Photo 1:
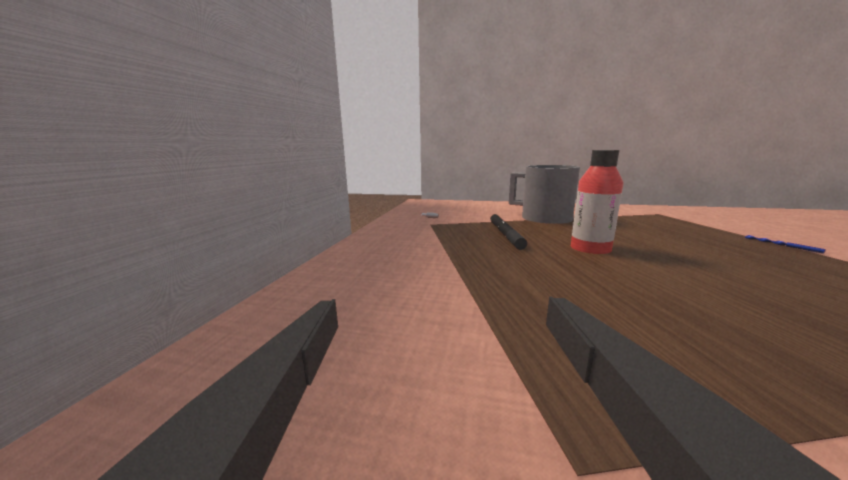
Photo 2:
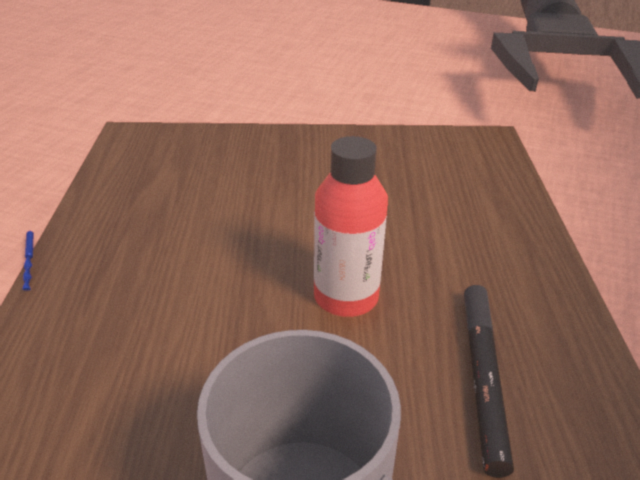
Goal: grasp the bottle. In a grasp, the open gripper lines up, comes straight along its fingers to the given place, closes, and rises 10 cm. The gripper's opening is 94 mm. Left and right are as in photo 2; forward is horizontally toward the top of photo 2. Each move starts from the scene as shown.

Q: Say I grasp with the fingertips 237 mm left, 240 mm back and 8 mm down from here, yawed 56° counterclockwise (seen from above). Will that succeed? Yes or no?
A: Yes

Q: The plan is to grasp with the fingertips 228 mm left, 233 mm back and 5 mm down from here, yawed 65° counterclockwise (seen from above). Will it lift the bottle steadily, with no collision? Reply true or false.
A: true

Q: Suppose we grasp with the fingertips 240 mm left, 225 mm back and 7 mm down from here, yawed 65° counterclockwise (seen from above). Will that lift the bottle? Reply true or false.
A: true

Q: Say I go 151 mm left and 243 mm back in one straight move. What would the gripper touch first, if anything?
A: Nothing

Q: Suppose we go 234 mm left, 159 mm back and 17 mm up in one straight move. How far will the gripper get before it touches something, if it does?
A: All the way
